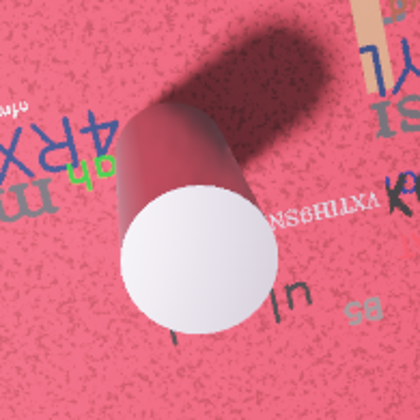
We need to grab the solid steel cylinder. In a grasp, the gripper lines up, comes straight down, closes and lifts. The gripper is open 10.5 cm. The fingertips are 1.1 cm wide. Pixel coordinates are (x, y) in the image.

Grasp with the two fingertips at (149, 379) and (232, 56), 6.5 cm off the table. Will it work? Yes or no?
Yes
